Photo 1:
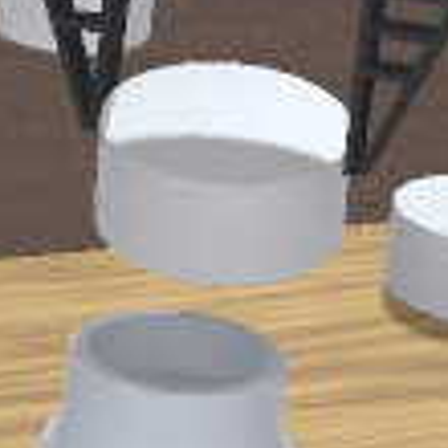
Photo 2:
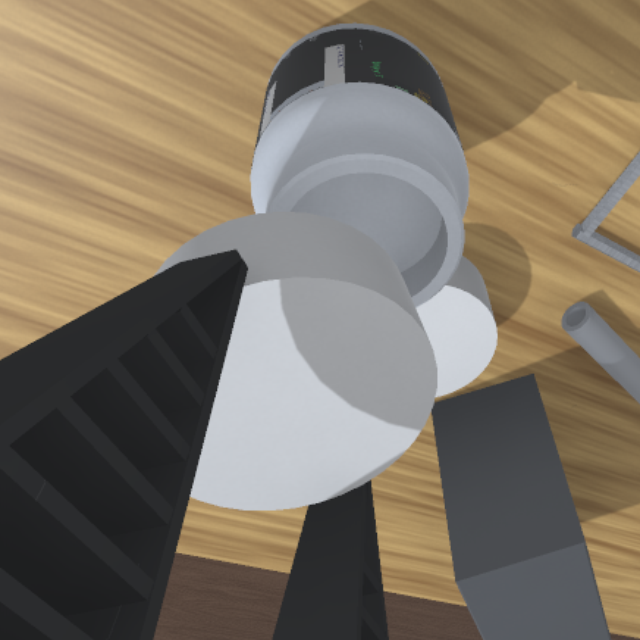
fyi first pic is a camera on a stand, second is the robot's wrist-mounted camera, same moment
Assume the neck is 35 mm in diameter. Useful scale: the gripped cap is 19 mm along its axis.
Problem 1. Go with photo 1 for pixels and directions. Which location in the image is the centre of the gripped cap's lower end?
[219, 222]
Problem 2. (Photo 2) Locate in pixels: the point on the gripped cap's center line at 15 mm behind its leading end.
[291, 387]
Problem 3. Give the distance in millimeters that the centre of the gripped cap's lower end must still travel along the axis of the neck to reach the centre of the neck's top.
17.5 mm
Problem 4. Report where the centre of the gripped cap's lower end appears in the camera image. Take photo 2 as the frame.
[282, 326]
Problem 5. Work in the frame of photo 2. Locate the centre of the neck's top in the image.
[366, 245]
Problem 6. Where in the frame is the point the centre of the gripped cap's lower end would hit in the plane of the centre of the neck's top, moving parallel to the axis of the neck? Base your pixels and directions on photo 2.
[287, 263]
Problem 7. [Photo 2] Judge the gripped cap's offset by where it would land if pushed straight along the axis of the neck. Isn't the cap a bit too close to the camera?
No
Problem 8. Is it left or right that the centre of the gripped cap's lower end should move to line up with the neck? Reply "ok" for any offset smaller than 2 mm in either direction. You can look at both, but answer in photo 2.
right
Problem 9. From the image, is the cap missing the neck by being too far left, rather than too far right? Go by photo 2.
Yes
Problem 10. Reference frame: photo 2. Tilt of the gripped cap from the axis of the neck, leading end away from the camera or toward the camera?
away
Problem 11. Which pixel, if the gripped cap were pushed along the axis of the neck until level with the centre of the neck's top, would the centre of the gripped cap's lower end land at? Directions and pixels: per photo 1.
[209, 322]
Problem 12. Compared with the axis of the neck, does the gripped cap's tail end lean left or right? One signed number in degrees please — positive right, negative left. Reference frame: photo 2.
8.0
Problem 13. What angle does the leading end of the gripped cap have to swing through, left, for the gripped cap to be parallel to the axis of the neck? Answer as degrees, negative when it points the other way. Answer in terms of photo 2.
-8.0
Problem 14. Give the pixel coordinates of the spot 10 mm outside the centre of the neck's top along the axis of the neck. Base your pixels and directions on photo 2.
[368, 278]
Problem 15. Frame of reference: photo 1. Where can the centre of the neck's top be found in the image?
[177, 351]
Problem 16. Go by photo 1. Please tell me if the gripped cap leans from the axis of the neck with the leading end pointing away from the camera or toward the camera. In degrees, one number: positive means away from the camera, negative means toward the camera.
9.0
